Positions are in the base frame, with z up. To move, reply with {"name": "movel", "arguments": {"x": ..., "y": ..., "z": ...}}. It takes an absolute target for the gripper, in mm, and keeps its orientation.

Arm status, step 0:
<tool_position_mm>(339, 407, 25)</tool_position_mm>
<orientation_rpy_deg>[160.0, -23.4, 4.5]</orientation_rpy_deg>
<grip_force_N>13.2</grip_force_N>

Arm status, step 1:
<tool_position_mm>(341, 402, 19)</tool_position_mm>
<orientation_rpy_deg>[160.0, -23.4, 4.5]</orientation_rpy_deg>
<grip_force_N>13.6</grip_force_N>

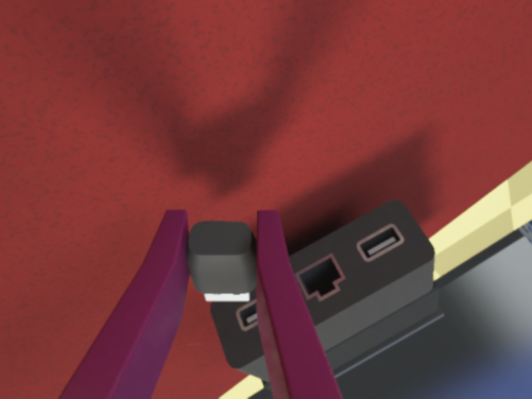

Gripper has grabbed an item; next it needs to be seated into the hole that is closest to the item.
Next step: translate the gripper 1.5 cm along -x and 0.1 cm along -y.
{"name": "movel", "arguments": {"x": 326, "y": 401, "z": 19}}
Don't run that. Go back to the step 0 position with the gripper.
{"name": "movel", "arguments": {"x": 339, "y": 407, "z": 25}}
